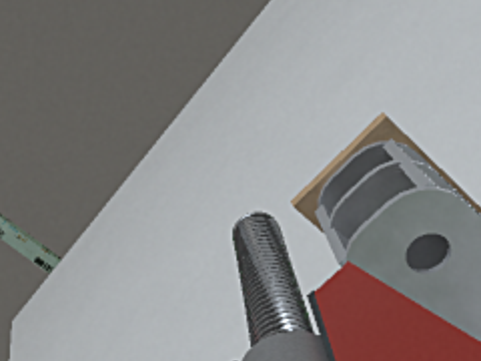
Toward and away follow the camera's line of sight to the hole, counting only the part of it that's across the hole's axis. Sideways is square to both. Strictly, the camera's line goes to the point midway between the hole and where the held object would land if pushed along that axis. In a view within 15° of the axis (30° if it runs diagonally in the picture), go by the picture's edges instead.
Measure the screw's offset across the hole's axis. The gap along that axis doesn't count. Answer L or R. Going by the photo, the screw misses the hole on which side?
L

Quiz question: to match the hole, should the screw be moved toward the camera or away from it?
Away from it

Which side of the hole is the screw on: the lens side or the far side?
the lens side
